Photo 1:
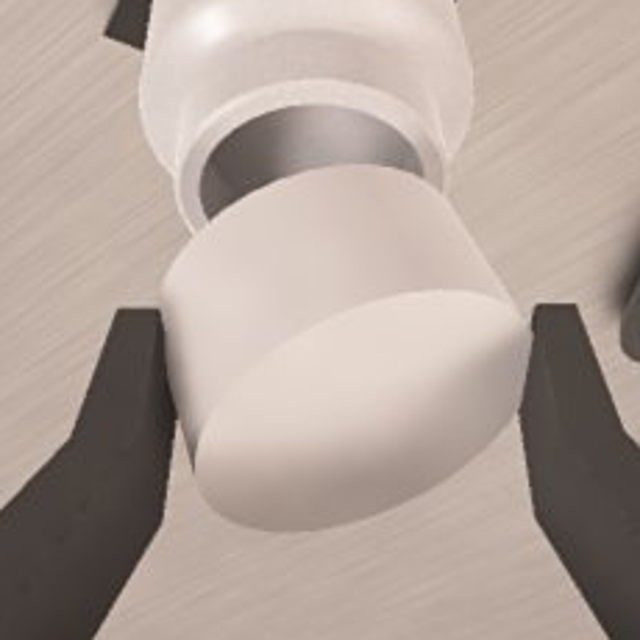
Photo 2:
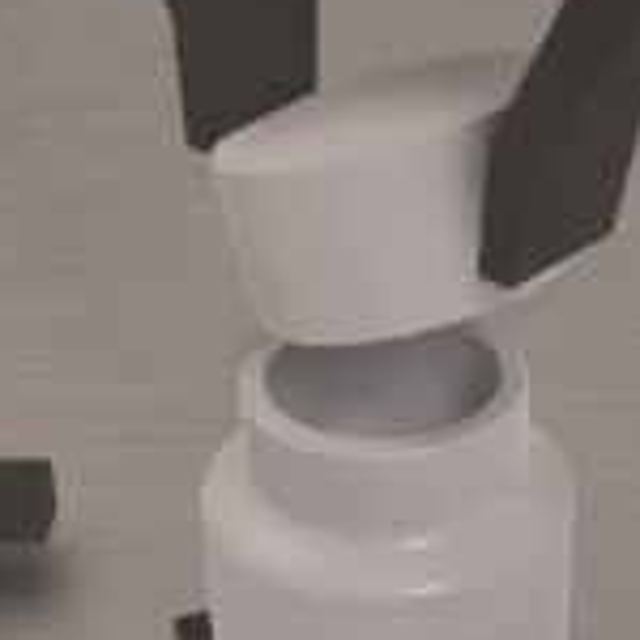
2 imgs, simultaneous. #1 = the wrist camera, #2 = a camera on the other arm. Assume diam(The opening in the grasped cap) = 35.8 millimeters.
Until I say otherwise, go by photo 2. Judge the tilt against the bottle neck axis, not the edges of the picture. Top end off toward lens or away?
away

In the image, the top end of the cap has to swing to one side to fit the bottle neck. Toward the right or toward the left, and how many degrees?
Toward the right, 13°

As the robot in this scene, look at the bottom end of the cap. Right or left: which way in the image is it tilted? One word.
right

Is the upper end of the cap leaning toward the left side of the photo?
Yes

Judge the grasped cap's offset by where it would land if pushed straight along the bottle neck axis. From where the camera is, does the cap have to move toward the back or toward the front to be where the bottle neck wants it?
front

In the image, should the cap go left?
Yes
